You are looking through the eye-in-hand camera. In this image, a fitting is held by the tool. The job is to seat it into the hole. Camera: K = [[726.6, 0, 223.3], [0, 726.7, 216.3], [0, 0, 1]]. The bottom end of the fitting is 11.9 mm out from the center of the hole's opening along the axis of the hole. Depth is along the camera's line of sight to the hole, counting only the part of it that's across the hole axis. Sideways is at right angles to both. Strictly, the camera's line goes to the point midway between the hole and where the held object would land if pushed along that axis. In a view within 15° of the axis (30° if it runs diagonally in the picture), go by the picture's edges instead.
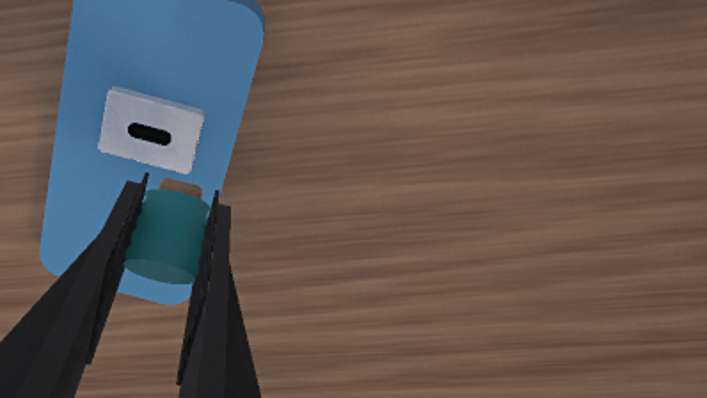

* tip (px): [181, 187]
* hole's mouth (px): [149, 134]
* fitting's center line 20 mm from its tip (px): [169, 234]
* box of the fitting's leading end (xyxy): [160, 178, 201, 196]
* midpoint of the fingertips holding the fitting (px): [173, 218]
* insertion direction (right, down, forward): [0.10, -0.50, 0.86]
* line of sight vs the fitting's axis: 27.2°
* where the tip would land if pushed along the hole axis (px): [189, 162]
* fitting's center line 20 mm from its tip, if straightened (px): [165, 237]
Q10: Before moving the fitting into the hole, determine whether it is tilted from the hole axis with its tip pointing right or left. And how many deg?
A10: 1.5° left
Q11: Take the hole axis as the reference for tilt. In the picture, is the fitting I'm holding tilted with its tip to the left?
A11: Yes
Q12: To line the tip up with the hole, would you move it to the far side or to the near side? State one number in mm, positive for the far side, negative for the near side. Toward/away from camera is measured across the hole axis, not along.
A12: -2.9
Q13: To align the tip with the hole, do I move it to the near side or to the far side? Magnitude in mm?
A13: 2.9 mm to the near side
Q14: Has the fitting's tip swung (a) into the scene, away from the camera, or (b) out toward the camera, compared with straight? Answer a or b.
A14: a
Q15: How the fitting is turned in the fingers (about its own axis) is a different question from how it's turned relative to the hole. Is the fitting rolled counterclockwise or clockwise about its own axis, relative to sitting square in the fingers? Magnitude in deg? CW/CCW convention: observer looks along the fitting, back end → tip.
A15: 0.0°
